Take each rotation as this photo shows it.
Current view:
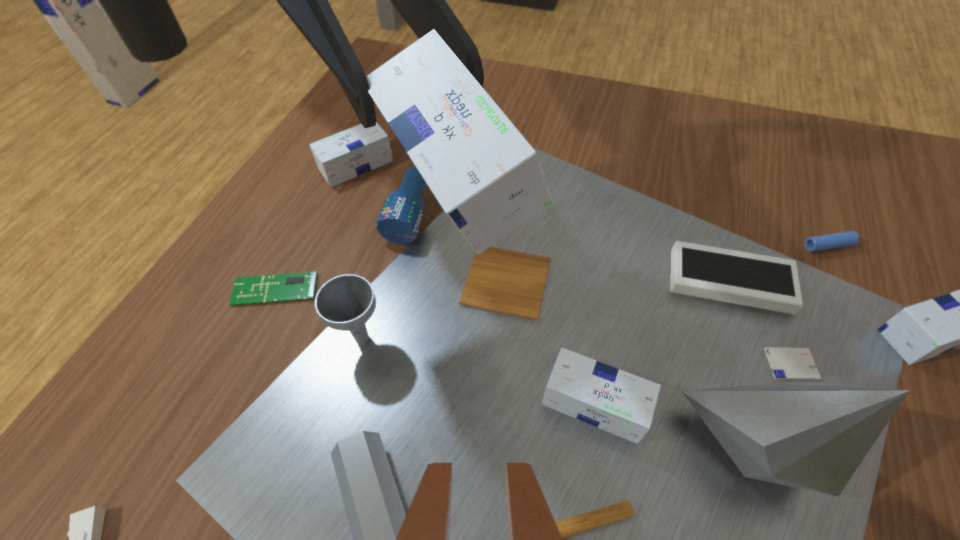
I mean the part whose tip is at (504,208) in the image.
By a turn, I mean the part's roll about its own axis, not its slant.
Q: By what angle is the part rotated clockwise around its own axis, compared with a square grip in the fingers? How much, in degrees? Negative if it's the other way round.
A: -23
